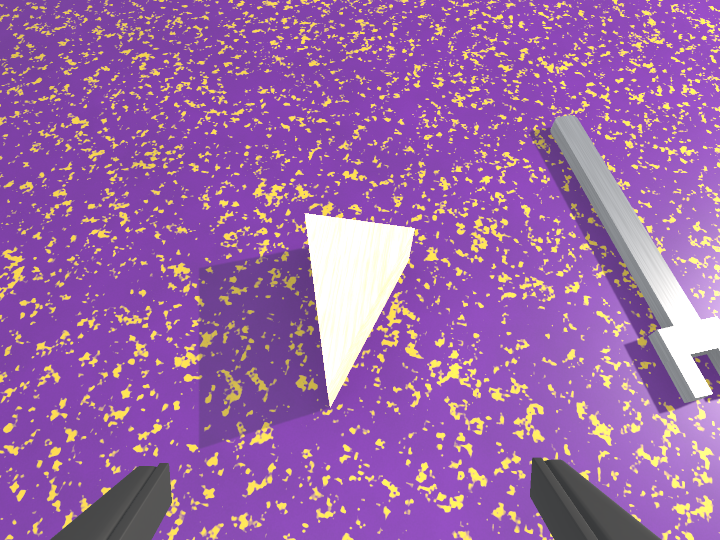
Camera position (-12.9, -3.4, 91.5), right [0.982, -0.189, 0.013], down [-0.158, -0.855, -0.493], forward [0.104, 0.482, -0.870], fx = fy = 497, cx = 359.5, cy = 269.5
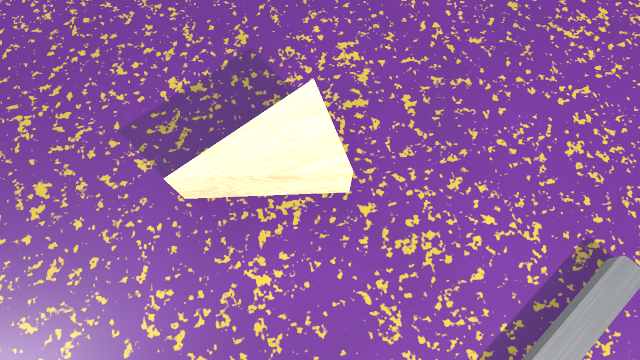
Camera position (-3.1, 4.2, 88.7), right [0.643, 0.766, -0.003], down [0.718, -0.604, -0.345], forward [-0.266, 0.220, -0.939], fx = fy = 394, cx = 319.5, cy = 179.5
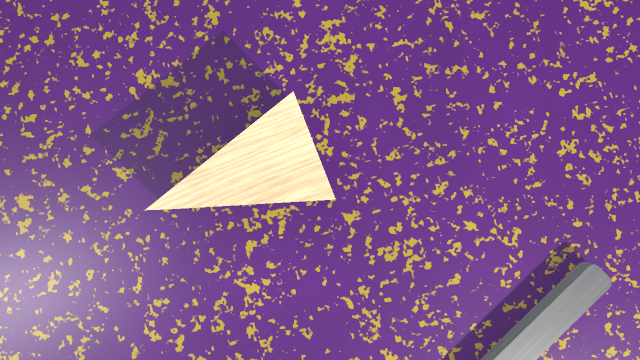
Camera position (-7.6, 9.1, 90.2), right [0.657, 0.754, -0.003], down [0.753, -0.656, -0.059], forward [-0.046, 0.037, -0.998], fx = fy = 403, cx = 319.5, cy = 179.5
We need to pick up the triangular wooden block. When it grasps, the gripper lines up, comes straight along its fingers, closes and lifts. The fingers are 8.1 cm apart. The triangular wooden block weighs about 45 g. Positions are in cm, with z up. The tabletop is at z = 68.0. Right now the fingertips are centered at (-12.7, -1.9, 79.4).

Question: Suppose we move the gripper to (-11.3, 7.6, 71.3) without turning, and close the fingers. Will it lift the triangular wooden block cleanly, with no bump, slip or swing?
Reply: No.
